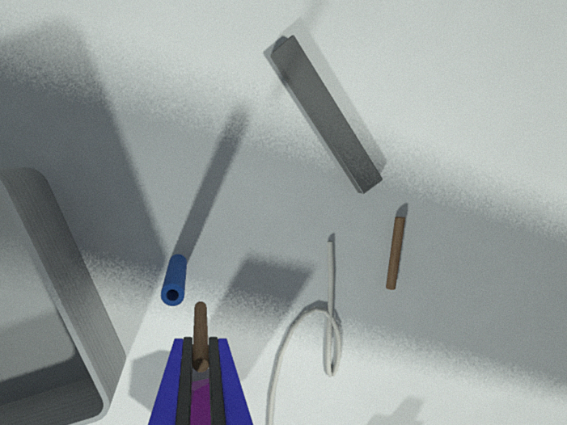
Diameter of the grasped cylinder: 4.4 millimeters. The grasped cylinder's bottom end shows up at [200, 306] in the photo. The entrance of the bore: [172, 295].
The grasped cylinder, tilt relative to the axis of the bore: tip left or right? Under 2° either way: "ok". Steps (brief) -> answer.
Tip at [200, 306]
30 mm back along its center line: [200, 353]
If it were straight, that would be at [202, 352]
The difference has a component of 1.8 px left
At about 3.78 px/mm, that's 1.8 / 3.78 = 0.5 mm
Its tail end leans asin(0.5 / 30) = 1° that way, so its tip points right
Answer: ok
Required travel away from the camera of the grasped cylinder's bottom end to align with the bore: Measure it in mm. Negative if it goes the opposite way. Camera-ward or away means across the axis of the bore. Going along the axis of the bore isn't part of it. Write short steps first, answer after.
Tip at [200, 306], bore at [172, 295]
Gap along the axis ≈ 6.6 mm
Pushed straight in, it lands at [200, 299]
Its miss has a component of 2.8 px farther from the camera
Scale that way ≈ 2.54 px/mm
Offset = 2.8 / 2.54 = 1.1 mm
Answer: -1.1
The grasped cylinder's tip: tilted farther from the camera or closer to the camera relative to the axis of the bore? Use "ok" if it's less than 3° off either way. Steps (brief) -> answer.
If it were straight, the grasped cylinder would be seen about 24° from end-on
It's seen about 24° from end-on
Its tail end leans 24 - 24 = 0°
Answer: ok
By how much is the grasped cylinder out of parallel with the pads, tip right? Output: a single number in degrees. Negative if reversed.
0
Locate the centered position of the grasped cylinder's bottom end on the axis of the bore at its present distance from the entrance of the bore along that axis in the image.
[171, 302]
